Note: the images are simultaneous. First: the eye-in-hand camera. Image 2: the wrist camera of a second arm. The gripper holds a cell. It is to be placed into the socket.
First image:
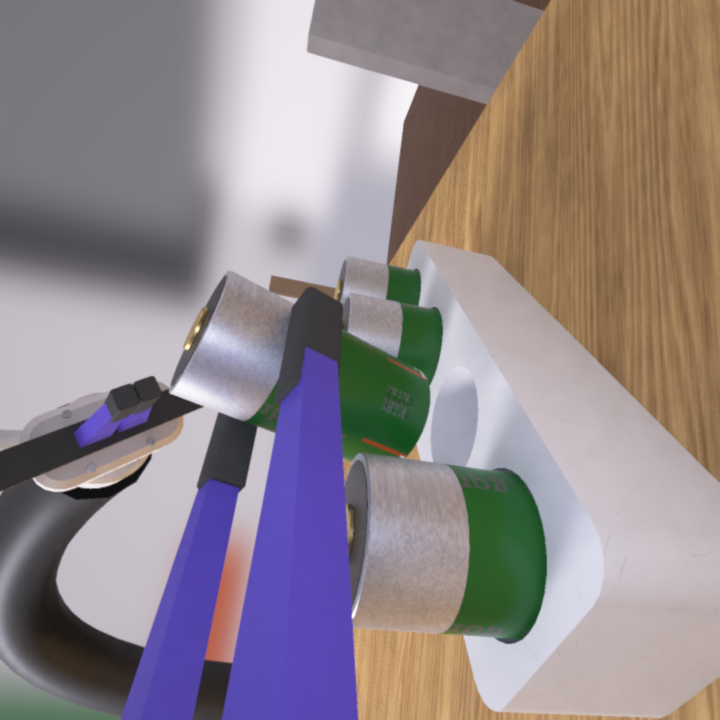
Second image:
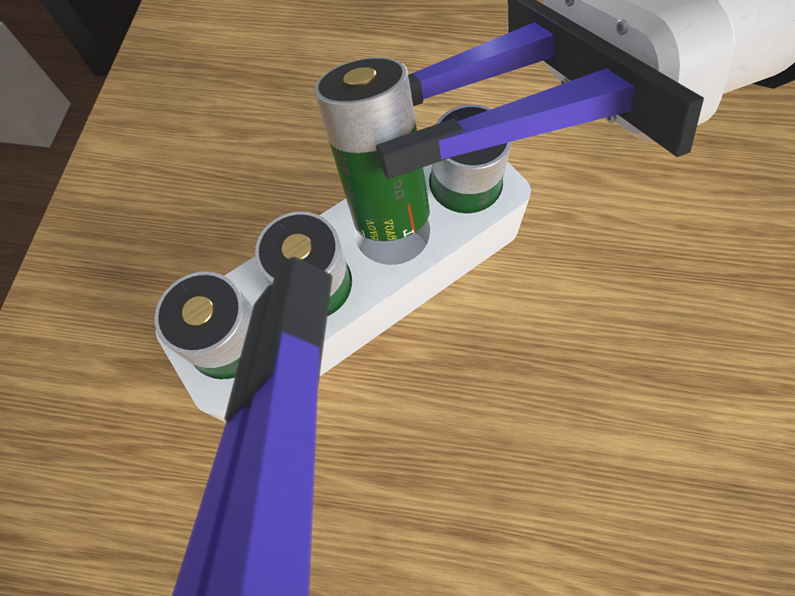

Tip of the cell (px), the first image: [394, 418]
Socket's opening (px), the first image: [451, 422]
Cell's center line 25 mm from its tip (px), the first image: [323, 386]
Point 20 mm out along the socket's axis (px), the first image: [388, 412]
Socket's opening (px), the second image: [392, 230]
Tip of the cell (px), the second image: [391, 215]
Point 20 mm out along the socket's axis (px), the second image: [389, 207]
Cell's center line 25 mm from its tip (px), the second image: [380, 166]
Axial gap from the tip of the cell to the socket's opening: 17.4 mm
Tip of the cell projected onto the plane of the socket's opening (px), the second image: [393, 235]
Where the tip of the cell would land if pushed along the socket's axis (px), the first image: [448, 426]
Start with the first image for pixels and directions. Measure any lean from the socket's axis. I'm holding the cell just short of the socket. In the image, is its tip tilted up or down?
Down
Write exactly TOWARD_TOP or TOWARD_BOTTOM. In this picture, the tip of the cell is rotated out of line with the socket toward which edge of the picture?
TOWARD_BOTTOM
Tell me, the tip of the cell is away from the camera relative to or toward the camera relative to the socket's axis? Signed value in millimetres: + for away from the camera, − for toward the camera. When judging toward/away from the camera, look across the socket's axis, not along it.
2.2
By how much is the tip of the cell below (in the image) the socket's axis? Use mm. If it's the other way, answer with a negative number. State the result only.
1.4
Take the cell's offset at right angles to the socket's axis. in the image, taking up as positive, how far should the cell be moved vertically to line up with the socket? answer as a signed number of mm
+1.4 mm
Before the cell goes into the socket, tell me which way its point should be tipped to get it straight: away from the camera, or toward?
Toward
